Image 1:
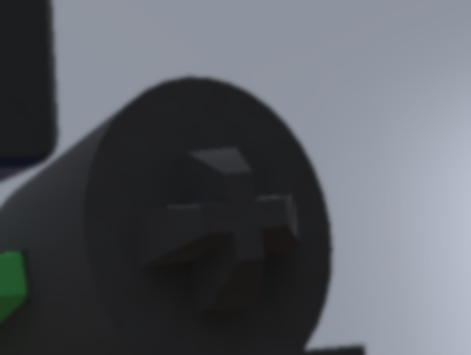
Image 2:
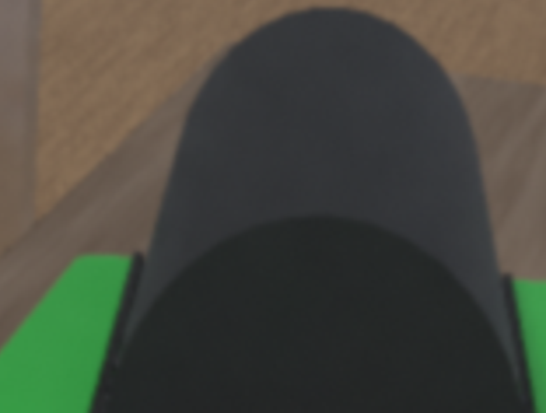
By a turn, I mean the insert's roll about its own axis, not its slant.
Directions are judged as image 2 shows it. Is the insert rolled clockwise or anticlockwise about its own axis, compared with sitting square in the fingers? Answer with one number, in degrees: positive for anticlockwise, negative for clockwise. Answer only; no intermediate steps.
-2
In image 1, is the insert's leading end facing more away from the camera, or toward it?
toward
